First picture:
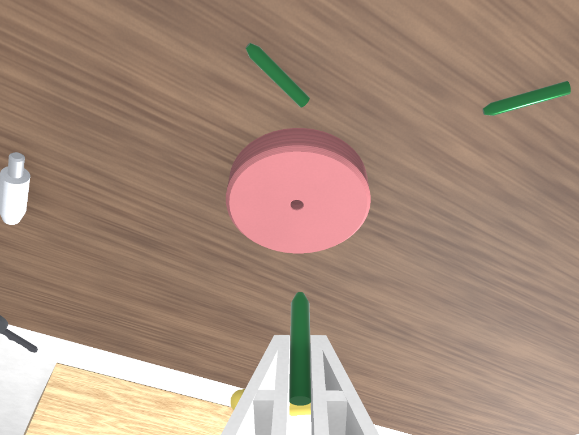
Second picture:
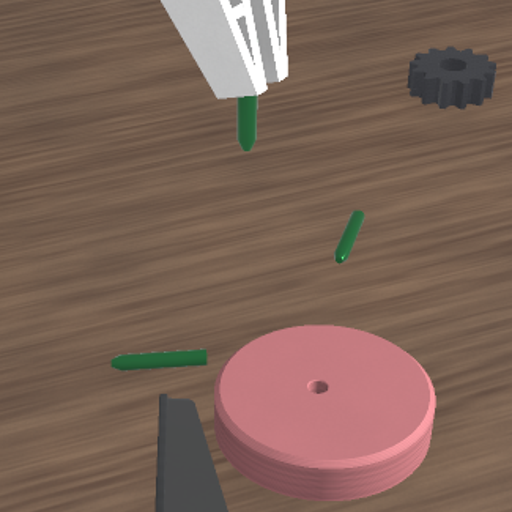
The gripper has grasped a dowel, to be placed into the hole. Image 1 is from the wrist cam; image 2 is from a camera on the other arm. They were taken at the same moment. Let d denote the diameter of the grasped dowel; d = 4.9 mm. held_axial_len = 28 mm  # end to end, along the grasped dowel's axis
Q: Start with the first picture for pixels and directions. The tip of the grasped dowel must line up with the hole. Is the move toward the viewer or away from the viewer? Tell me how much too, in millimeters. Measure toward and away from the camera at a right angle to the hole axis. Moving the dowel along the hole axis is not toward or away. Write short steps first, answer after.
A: The first picture: leading end at [300, 294], hole at [296, 205]
The second picture: leading end at [246, 148], hole at [317, 386]
Let g be the gap along the axis, d the offset away from the first picture's camera, and s the offset to the right in the first picture
s ≈ 1.3 mm
In the first picture it looks 23.9 mm out along the axis: 0.67 g + 0.74 d = 23.9
In the second picture it looks 58.3 mm out along the axis: 0.77 g - 0.33 d + 0.55 s = 58.3
Solving: g = 63.9 mm, d = -25.5 mm
Answer: Away, 25.5 mm
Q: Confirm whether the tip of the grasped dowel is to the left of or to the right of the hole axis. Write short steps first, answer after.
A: Leading end at [300, 294], hole at [296, 205]
Gap along the axis ≈ 63.8 mm
Pushed straight in, it lands at [300, 153]
Its miss has a component of 3.3 px to the right
Scale that way ≈ 2.54 px/mm
Offset = 3.3 / 2.54 = 1.3 mm
Answer: Right
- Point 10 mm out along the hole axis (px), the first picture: [296, 222]
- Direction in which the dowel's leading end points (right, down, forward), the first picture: [0.01, -0.69, 0.72]
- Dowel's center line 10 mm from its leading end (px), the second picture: [247, 112]
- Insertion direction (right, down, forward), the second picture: [0.03, 0.75, 0.66]
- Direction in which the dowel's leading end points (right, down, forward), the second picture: [0.03, 0.75, 0.66]
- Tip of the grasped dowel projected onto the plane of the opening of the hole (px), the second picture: [244, 349]
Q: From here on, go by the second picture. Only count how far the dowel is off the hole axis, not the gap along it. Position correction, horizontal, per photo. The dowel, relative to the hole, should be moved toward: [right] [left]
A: Right
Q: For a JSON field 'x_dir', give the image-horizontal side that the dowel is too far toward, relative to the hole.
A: left
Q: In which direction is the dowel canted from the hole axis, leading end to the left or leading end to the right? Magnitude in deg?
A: 0 degrees
